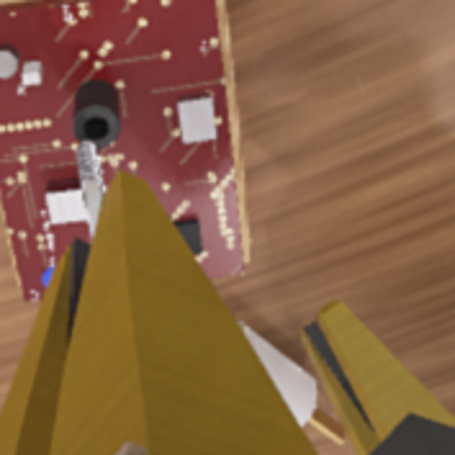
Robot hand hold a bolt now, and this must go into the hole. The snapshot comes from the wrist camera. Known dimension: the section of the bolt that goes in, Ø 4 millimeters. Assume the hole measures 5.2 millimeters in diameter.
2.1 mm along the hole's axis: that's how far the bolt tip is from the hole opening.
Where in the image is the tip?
(87, 148)
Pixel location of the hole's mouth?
(96, 128)
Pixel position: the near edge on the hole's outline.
(96, 116)
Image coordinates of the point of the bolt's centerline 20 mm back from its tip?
(95, 207)
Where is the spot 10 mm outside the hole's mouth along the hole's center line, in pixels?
(96, 151)
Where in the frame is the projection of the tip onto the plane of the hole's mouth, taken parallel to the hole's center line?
(87, 144)
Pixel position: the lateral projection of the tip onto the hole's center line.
(96, 132)
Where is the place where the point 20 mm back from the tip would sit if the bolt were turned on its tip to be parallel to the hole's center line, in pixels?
(85, 199)
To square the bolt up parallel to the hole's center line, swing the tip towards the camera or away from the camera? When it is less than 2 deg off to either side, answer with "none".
away
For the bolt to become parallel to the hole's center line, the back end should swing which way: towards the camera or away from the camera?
towards
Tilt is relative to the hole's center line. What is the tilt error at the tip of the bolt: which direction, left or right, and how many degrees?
Left, 5°
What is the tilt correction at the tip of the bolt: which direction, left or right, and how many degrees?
Right, 5°
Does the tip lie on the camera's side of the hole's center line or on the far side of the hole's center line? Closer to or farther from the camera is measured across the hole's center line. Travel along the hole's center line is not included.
far side
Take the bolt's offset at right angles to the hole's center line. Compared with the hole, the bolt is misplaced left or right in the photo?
Left
